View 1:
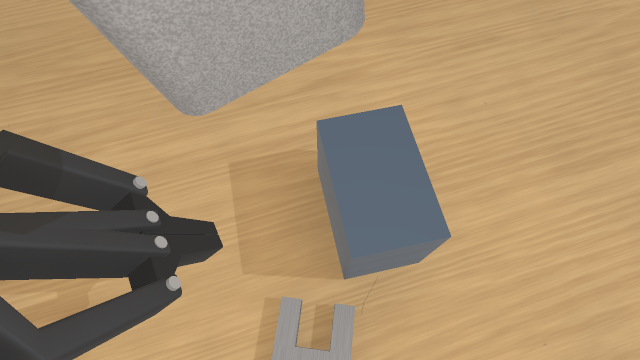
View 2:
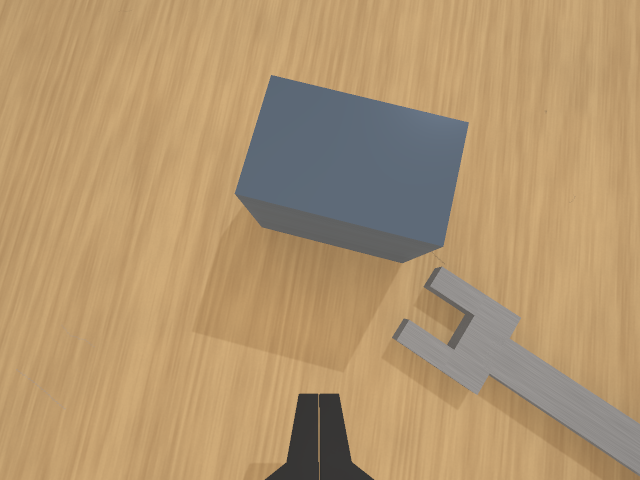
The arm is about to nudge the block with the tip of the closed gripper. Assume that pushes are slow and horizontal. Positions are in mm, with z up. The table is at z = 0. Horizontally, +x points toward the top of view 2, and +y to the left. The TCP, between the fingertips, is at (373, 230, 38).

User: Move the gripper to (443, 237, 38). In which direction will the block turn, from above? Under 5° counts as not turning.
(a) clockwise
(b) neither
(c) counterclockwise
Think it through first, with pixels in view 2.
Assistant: The push goes from (318, 409) to (296, 190).
In view 2, it goes mostly up.
The center of mass is at (347, 184). Projected to the push's height, it's at (349, 173).
The push's line passes left of the center of mass.
Pushing up, left of the center of mass, turns it clockwise.
Answer: a

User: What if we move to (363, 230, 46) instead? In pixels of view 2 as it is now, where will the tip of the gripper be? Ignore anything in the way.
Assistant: (318, 454)

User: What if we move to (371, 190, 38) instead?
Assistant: (444, 413)
